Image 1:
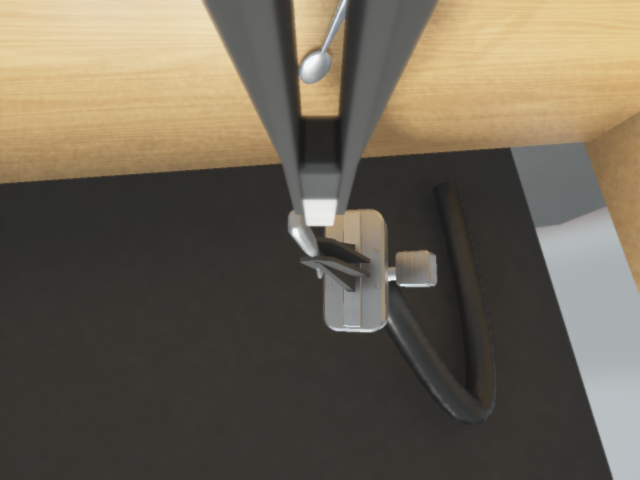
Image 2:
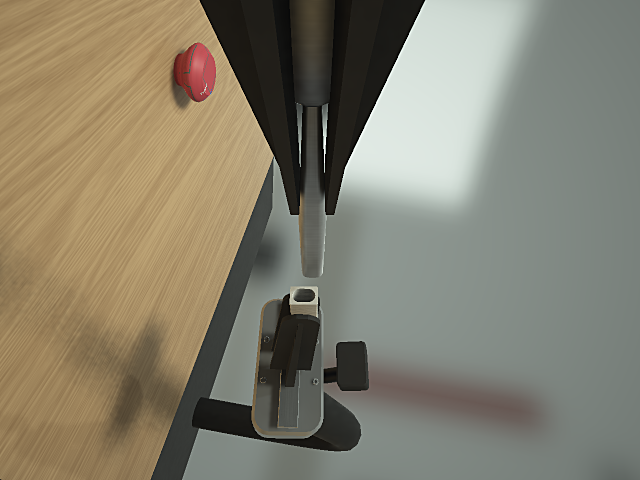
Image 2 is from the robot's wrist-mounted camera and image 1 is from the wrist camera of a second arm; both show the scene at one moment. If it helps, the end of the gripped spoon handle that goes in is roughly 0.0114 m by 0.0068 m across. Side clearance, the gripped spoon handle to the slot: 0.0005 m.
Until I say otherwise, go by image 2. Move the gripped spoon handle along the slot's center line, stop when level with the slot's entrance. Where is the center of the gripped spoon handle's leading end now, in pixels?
(312, 278)

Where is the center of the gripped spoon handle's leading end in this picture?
(312, 274)

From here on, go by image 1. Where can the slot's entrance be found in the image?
(320, 207)

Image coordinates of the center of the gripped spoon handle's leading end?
(294, 220)

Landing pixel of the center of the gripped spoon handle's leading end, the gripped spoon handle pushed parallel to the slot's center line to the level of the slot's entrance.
(294, 217)

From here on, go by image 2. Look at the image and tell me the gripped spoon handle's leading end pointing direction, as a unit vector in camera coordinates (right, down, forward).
[-0.02, 0.46, 0.89]

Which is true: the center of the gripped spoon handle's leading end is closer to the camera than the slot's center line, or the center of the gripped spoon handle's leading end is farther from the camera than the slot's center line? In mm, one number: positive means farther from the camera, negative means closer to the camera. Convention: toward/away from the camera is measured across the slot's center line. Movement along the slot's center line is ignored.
10.1

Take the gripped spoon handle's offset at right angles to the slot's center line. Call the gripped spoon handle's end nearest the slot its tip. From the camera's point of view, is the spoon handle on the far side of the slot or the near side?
The far side

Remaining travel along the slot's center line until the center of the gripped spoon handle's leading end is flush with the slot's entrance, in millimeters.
5.0 mm

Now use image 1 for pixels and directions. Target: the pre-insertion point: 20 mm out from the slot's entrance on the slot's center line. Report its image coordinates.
(320, 218)

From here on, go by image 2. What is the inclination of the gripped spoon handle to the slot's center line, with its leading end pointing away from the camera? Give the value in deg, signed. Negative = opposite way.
4

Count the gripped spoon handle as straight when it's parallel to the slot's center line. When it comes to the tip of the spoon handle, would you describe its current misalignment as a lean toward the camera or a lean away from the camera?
Away

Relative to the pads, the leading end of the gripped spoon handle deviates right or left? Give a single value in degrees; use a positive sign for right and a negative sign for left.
0

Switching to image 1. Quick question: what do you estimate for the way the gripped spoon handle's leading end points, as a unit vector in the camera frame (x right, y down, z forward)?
[-0.07, -0.17, -0.98]

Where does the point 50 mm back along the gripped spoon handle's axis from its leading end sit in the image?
(307, 241)

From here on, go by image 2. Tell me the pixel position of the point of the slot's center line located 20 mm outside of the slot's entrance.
(303, 279)

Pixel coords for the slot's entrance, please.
(303, 295)

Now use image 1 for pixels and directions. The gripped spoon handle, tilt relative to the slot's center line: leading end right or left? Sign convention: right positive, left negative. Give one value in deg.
-4

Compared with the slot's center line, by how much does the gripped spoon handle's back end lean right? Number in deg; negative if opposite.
4
